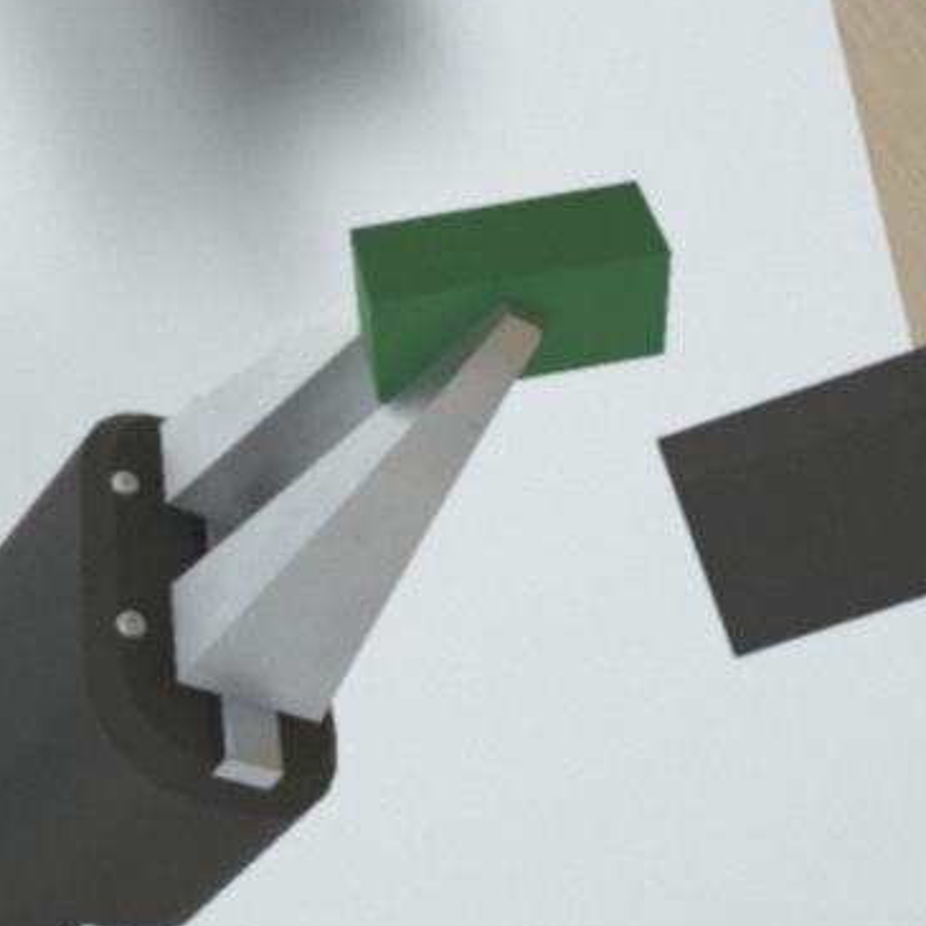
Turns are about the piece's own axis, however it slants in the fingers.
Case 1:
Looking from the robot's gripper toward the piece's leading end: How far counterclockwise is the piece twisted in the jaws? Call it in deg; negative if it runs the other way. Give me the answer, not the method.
-2
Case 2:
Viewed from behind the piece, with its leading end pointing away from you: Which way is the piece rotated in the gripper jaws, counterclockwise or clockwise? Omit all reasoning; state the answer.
Clockwise
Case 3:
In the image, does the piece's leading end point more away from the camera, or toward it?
Toward
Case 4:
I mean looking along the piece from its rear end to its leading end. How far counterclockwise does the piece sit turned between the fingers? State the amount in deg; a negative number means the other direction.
-2
